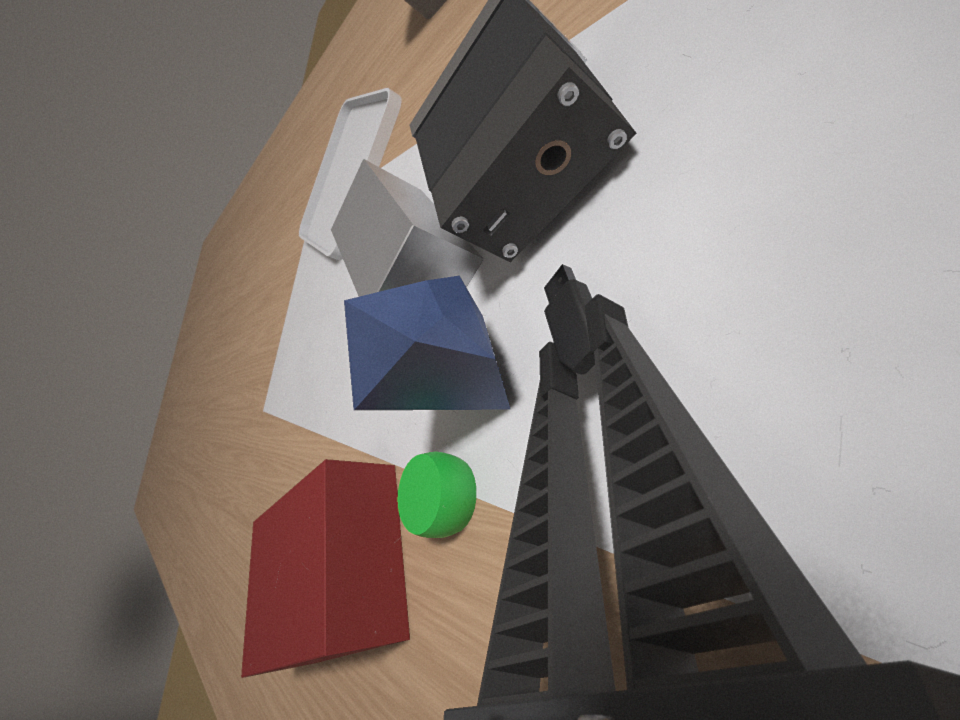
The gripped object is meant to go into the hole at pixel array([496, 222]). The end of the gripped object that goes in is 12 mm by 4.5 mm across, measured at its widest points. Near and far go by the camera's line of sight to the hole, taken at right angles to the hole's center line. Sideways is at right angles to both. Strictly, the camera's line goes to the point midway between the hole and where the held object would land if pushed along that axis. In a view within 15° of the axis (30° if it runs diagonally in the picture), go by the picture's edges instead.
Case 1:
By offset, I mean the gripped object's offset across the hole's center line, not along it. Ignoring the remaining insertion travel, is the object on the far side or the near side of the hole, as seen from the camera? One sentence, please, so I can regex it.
It is on the far side.
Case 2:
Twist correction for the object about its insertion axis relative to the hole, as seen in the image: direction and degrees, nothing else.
clockwise 9°
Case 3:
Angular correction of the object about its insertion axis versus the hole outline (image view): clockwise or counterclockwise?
clockwise
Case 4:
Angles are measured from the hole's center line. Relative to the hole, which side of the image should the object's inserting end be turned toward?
Left
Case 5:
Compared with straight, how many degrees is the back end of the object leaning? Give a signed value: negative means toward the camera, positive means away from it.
-10°
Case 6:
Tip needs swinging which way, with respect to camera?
Toward the camera.
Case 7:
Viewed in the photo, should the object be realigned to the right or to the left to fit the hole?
Left
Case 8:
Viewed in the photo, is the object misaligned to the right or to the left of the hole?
Right
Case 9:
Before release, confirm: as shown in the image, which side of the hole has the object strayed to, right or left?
Right
